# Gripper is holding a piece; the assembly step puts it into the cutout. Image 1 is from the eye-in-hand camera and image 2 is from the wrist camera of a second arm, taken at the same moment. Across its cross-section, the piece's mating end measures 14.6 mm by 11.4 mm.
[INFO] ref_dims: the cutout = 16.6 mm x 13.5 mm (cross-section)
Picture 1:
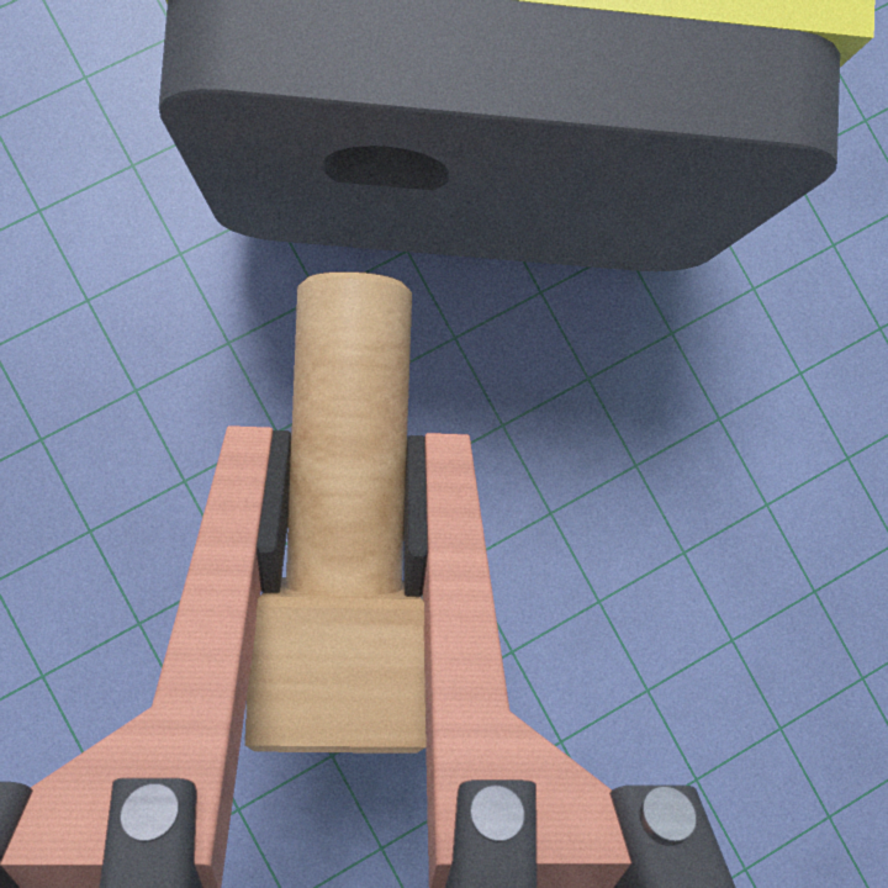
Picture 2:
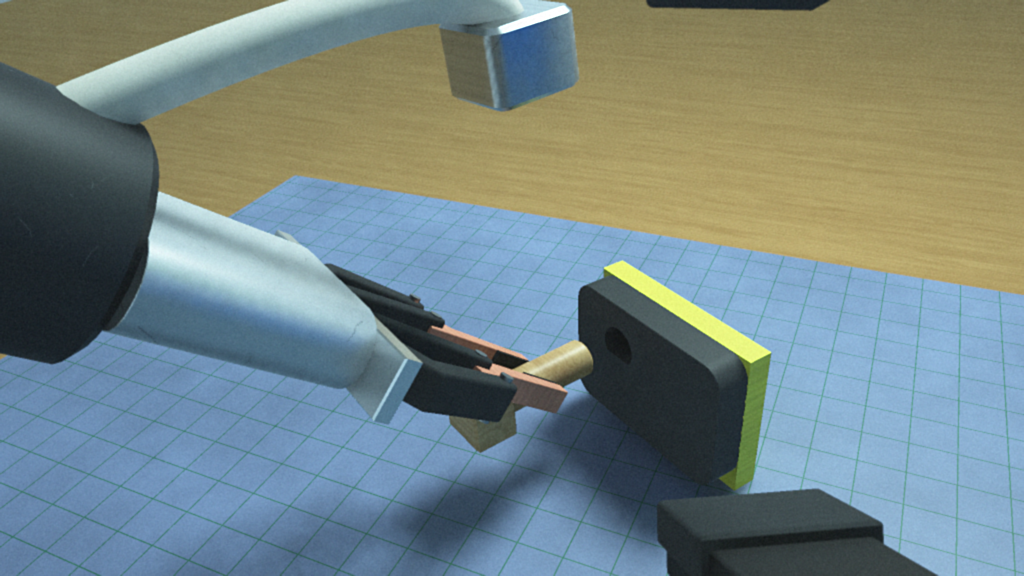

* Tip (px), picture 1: (355, 283)
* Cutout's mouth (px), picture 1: (386, 172)
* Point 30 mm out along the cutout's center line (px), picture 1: (370, 402)
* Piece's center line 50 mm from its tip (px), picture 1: (340, 680)
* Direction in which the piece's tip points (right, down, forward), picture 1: [0.03, -1.00, 0.05]
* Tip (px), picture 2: (582, 356)
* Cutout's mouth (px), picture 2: (618, 346)
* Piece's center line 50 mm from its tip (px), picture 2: (474, 410)
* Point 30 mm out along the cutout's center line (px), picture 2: (555, 374)
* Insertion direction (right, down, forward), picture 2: [0.84, -0.32, 0.44]
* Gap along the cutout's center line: 15.0 mm
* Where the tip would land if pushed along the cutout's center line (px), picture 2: (613, 343)
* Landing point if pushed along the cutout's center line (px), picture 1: (363, 169)
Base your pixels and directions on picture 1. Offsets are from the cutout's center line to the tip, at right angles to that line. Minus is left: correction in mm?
3.0 mm
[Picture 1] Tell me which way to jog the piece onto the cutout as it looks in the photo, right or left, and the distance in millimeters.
Right, 3.0 millimeters
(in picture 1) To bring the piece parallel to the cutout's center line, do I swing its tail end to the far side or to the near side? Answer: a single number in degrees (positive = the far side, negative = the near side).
-1
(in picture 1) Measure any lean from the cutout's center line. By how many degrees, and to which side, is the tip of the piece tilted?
2° to the left
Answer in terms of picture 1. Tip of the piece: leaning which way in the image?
Left
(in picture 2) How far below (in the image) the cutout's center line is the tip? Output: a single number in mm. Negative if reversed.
-2.1
